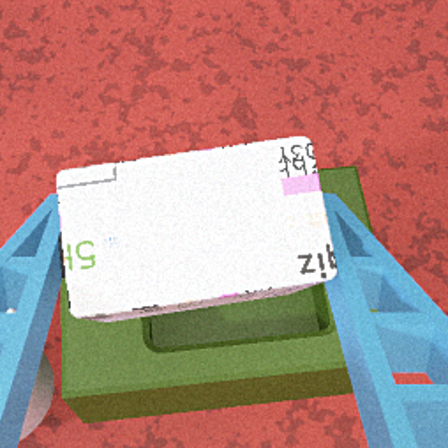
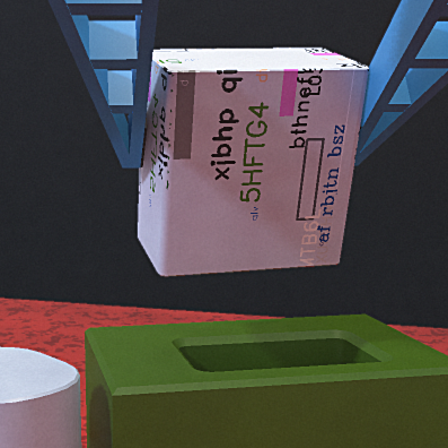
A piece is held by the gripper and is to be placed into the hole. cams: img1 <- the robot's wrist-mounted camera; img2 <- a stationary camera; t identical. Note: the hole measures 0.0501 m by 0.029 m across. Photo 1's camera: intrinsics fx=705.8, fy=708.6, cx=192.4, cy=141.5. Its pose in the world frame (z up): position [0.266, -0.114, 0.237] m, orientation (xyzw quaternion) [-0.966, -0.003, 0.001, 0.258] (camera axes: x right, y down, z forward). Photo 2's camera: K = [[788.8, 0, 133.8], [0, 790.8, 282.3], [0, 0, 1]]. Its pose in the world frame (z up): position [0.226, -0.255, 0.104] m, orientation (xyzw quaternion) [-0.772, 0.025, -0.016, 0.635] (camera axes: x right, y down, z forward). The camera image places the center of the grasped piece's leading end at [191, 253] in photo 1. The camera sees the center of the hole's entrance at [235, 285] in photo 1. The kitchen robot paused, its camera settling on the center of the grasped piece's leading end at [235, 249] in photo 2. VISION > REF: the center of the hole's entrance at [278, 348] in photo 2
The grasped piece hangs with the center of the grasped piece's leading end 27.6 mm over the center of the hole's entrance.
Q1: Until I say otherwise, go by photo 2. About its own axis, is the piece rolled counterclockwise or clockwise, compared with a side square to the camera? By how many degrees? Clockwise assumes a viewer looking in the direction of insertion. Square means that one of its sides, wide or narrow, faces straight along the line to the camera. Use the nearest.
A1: Counterclockwise, 21°
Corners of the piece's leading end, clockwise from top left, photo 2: [136, 235], [300, 225], [341, 264], [159, 277]
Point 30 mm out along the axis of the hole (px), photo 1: [241, 245]
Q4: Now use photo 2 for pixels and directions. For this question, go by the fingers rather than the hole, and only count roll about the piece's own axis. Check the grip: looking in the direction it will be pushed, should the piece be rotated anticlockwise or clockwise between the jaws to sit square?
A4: It should be rotated clockwise between the jaws.
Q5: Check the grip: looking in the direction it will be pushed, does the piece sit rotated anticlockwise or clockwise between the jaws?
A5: It sits rotated anticlockwise between the jaws.
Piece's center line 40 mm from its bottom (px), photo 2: [249, 97]
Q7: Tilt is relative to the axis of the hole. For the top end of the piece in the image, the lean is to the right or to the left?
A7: right
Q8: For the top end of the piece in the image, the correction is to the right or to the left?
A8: left
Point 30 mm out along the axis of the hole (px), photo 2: [281, 239]
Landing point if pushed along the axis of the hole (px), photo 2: [233, 351]
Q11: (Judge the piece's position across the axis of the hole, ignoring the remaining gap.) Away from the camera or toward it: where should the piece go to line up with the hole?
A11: Away from it
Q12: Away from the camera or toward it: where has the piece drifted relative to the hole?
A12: Toward it
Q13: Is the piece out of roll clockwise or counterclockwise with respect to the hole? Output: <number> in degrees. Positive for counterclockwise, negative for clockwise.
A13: 3
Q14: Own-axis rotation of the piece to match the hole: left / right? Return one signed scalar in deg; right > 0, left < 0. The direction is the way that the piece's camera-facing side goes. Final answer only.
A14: -3
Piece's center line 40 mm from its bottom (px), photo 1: [193, 230]
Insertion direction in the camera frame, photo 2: [0.01, 0.98, 0.19]
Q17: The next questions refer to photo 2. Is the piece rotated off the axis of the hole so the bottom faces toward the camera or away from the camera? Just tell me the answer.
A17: Away
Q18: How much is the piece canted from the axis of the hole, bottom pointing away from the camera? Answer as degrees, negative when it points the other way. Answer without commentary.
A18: 14
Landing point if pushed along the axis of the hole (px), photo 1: [191, 288]
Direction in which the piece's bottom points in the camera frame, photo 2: [-0.03, 0.90, 0.44]
